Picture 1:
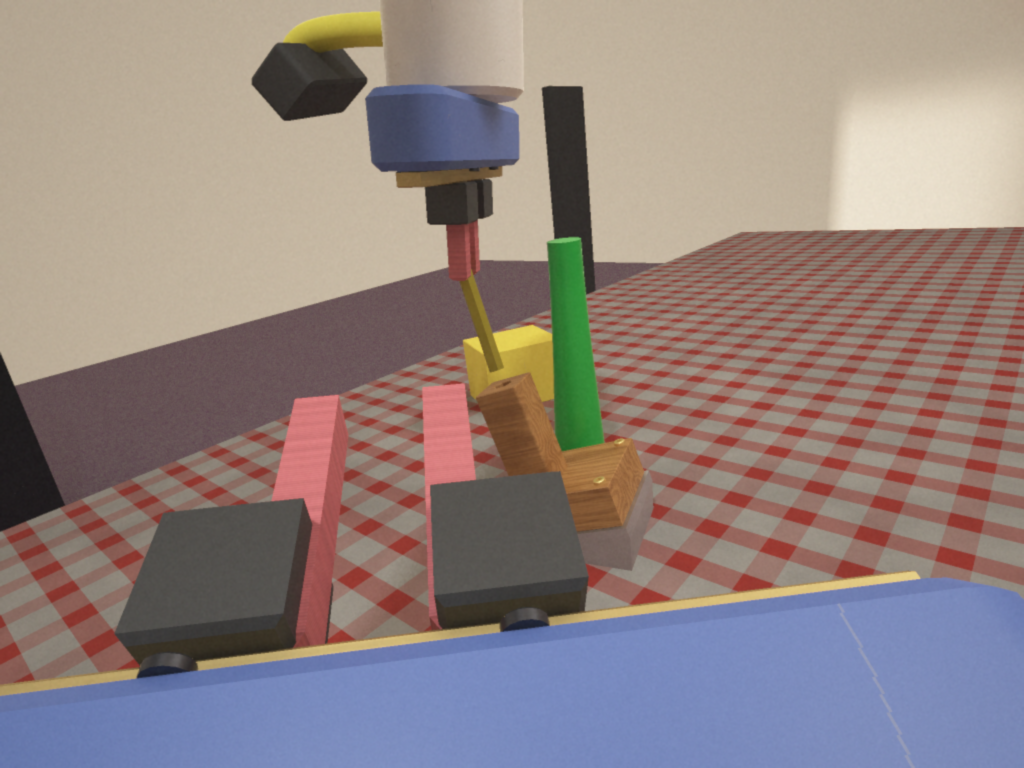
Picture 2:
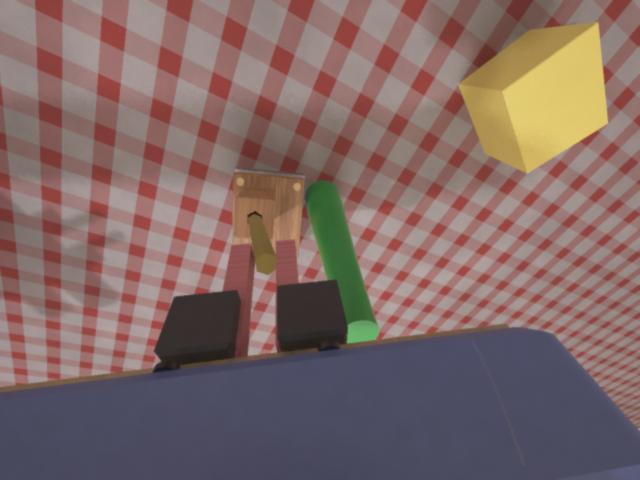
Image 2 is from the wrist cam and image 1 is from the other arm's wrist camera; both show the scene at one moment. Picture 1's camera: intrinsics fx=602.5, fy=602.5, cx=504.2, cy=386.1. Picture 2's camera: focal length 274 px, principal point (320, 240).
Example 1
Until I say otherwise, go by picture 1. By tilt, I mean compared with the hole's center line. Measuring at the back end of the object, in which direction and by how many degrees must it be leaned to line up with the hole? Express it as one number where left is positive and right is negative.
+4°
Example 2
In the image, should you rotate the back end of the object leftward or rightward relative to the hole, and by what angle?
Leftward, 4°
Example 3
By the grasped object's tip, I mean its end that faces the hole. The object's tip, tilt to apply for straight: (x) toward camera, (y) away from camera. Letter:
y
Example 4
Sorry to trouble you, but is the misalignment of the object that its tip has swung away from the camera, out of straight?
No
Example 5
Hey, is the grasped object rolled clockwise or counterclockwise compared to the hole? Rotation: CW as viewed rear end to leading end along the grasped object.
counterclockwise
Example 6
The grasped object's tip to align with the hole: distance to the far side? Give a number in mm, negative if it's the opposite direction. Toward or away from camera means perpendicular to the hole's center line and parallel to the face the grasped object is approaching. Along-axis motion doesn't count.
-0.9
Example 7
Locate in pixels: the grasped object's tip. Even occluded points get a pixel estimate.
(496, 370)
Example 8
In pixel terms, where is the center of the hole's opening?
(502, 384)
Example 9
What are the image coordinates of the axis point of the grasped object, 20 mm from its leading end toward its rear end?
(484, 333)
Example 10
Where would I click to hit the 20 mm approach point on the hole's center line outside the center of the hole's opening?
(488, 348)
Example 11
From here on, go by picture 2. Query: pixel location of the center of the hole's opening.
(254, 219)
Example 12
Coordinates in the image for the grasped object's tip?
(254, 221)
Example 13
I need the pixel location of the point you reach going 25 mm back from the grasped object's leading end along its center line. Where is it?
(258, 233)
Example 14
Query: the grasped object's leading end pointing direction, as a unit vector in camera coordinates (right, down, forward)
[-0.28, -0.29, 0.92]
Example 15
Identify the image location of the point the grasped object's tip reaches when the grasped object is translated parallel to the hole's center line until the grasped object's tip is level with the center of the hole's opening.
(255, 218)
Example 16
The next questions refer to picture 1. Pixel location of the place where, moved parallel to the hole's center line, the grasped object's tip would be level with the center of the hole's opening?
(502, 384)
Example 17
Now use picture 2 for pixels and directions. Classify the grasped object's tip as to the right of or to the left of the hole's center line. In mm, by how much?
0.7 mm right
